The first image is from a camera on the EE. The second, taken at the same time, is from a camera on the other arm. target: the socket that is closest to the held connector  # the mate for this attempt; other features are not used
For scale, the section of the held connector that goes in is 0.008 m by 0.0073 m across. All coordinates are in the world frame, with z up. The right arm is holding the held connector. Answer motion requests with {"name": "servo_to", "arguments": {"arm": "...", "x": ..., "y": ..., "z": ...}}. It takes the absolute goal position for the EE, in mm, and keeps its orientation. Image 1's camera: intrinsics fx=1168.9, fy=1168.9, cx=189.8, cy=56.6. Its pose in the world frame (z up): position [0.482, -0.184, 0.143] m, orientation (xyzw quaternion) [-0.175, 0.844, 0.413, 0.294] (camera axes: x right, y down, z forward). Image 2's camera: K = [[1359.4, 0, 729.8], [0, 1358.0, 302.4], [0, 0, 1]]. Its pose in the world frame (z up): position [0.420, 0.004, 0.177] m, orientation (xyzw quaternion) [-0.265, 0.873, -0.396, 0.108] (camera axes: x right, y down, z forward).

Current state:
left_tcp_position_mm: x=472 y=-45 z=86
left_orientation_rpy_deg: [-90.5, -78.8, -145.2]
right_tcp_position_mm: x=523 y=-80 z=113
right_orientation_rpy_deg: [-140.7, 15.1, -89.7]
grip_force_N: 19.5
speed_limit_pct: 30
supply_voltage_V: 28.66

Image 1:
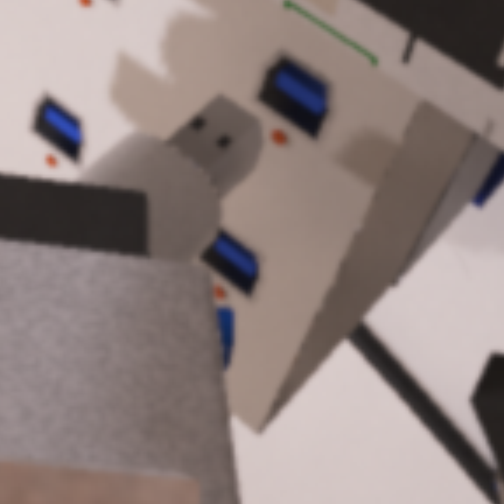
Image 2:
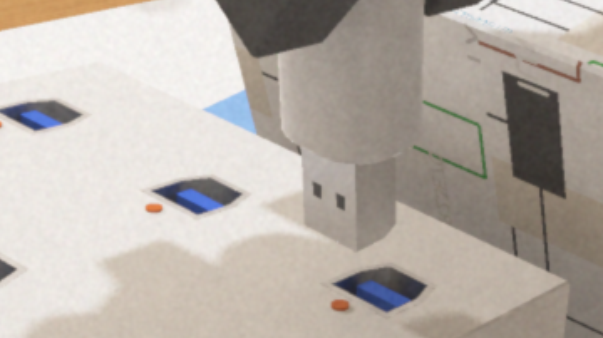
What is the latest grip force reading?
19.5 N
